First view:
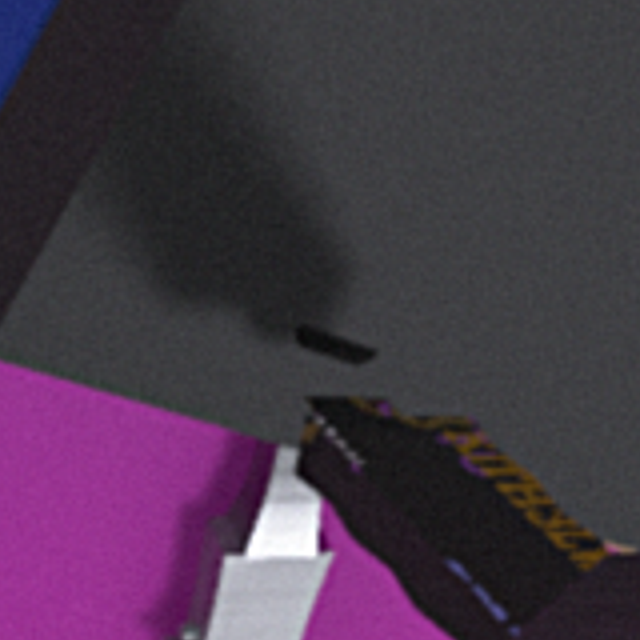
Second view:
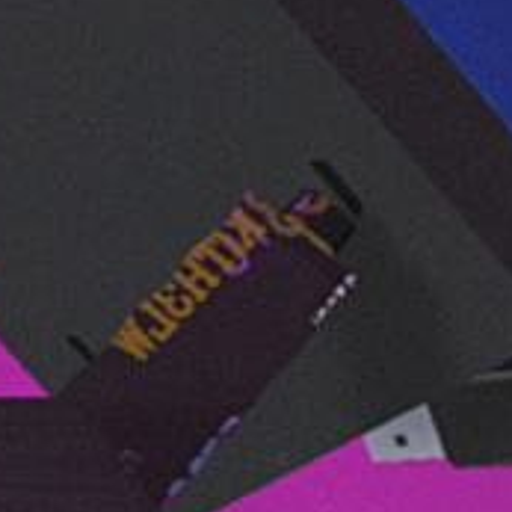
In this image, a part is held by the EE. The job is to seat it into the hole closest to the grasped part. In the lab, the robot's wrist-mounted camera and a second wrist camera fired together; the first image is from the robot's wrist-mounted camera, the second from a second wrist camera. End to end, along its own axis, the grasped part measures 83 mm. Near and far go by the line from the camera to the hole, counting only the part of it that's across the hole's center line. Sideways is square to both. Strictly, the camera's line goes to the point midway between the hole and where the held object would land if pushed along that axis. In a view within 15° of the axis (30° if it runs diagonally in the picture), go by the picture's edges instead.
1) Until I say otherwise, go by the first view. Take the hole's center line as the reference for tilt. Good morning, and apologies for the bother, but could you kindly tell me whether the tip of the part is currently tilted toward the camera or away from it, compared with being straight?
Away
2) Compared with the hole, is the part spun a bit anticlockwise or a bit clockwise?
anticlockwise
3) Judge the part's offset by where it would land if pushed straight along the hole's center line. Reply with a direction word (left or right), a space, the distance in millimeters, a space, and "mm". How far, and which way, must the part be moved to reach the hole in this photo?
right 1 mm
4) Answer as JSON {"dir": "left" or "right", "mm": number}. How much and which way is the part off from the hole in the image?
{"dir": "left", "mm": 1}
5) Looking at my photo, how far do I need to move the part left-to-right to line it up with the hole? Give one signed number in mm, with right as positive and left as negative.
+1 mm
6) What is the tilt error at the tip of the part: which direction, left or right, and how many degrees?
Left, 5.9°
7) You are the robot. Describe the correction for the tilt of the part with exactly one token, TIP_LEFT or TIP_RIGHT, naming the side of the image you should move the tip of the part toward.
TIP_RIGHT
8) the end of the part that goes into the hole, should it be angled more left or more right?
right
